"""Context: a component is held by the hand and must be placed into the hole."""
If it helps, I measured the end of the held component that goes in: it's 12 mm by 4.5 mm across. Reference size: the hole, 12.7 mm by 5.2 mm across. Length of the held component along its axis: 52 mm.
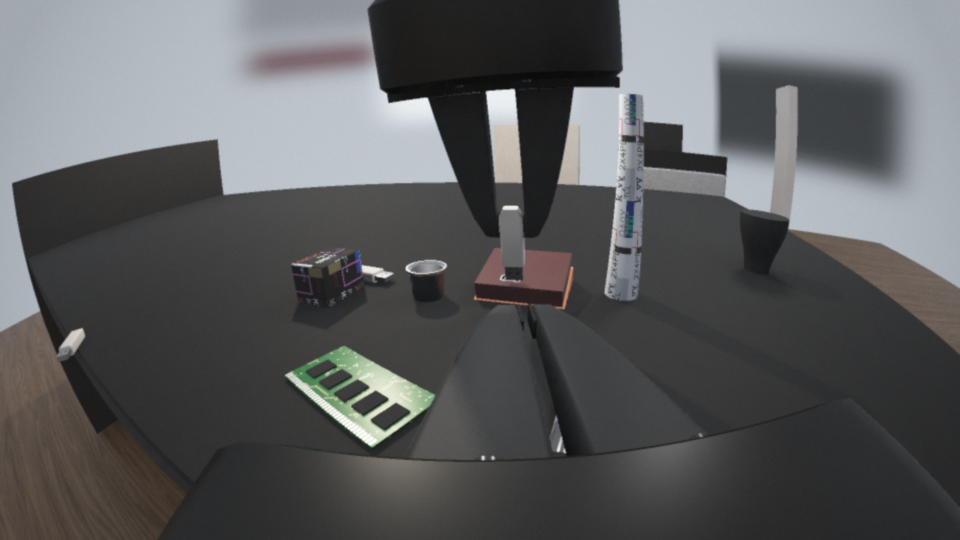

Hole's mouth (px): [510, 278]
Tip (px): [514, 278]
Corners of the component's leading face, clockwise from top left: [506, 276], [523, 277], [522, 281], [505, 280]
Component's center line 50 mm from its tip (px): [510, 211]
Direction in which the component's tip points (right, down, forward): [0.09, 0.85, 0.52]
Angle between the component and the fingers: 1 deg
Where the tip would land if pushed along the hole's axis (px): [514, 282]
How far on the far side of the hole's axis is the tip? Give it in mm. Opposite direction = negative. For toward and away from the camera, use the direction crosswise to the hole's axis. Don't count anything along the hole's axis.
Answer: -5
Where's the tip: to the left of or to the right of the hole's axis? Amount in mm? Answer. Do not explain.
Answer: Right, 3 mm
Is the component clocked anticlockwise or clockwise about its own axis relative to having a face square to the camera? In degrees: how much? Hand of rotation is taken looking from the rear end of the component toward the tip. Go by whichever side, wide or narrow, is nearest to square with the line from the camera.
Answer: Clockwise, 9 deg
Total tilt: 1 deg
